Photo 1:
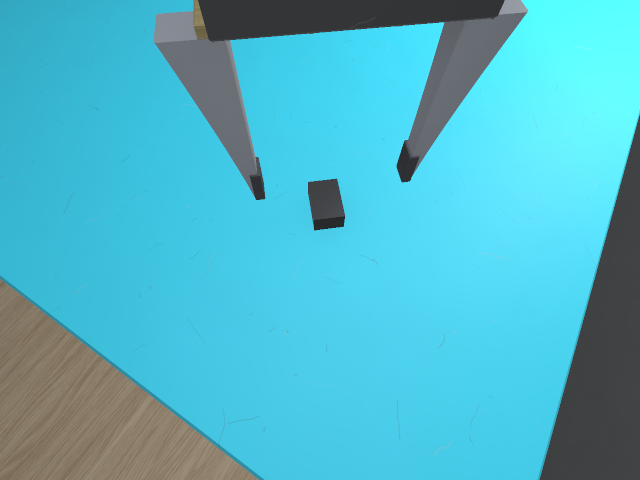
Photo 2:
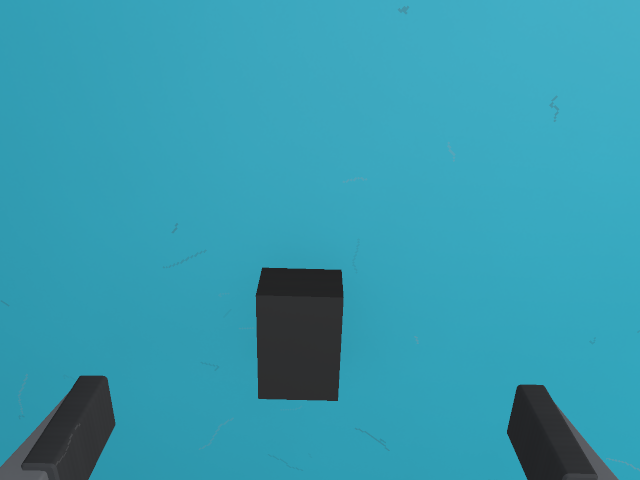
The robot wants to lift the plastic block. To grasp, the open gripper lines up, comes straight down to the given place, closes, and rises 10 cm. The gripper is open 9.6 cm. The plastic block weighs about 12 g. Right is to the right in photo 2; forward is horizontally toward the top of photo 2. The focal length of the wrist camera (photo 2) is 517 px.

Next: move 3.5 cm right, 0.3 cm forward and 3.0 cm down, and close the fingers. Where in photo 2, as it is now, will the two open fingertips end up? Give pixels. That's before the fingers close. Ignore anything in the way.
[269, 322] and [598, 329]

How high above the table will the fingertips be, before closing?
0.7 cm

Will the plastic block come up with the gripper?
No
